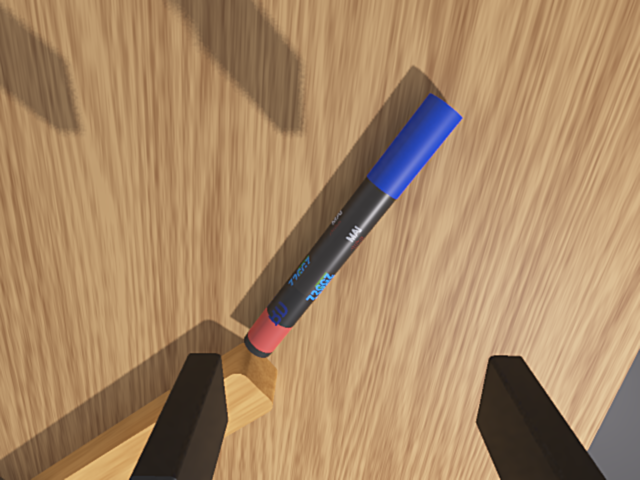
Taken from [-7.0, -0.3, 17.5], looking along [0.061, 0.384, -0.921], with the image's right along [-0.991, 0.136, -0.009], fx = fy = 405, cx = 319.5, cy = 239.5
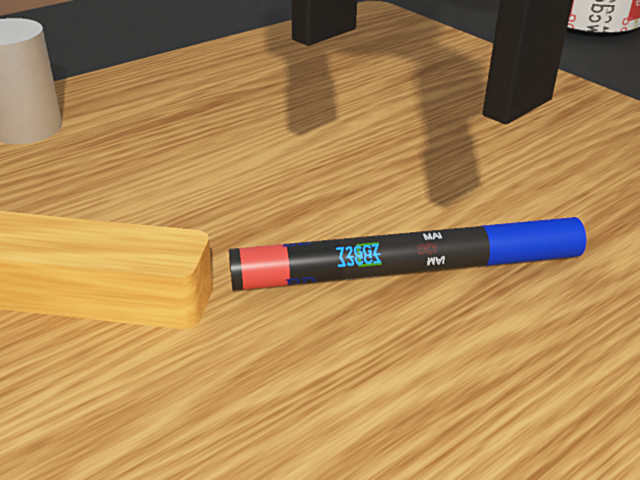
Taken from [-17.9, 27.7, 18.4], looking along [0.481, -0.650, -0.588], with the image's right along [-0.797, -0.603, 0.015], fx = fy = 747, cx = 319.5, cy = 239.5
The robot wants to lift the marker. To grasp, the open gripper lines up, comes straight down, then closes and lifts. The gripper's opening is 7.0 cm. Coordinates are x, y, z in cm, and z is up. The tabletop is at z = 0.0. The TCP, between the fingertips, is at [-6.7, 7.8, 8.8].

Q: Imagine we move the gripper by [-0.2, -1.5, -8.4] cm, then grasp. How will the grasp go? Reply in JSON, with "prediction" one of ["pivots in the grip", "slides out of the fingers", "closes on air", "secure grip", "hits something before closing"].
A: {"prediction": "secure grip"}

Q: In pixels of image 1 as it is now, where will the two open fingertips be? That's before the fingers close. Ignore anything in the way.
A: [263, 227] and [419, 227]
